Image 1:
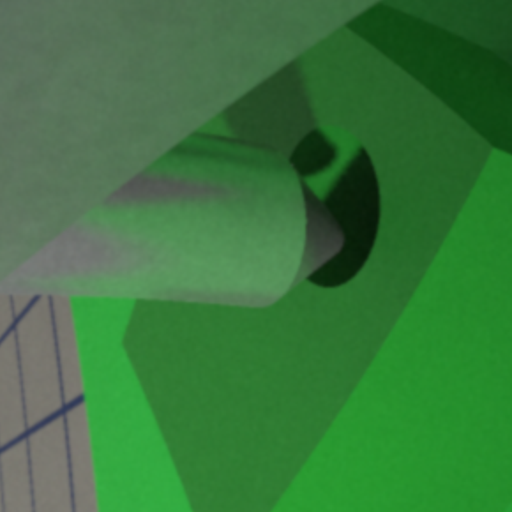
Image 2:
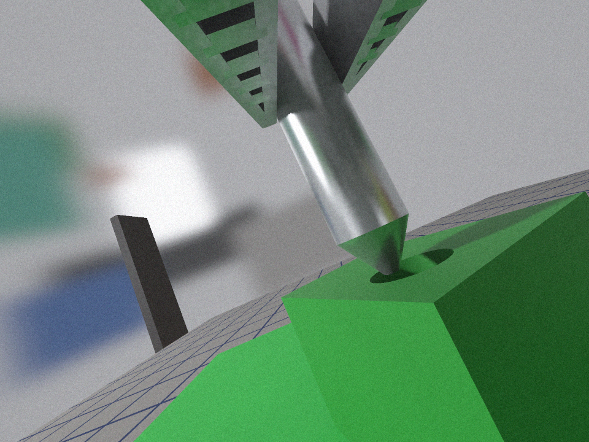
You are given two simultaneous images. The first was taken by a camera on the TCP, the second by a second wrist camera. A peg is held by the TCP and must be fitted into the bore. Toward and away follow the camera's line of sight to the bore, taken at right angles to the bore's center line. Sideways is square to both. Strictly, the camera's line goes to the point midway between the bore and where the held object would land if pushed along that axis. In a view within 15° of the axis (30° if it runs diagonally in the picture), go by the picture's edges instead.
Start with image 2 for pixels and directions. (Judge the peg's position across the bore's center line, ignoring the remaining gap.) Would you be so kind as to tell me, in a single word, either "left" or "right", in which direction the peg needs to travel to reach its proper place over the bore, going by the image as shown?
right
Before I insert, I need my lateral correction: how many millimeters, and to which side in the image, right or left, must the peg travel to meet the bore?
3 mm, right
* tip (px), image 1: (333, 237)
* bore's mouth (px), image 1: (326, 206)
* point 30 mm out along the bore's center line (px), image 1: (50, 170)
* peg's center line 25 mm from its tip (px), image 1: (109, 208)
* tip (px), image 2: (392, 271)
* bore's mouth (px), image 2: (408, 265)
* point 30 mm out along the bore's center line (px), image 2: (345, 139)
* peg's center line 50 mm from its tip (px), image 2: (293, 72)
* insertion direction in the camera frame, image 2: [0.41, 0.90, -0.13]
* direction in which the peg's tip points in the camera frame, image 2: [0.41, 0.90, -0.13]
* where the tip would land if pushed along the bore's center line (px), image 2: (392, 272)
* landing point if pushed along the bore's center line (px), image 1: (334, 237)
